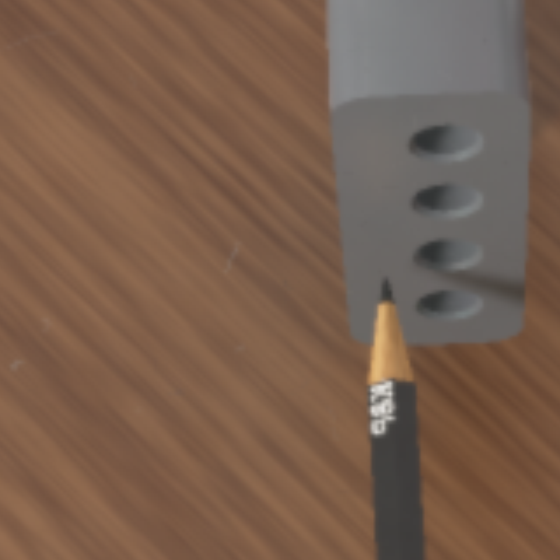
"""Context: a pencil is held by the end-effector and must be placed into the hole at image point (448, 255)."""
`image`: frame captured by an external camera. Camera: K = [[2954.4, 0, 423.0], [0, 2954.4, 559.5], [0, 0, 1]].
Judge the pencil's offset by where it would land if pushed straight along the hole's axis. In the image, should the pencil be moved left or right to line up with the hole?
Right
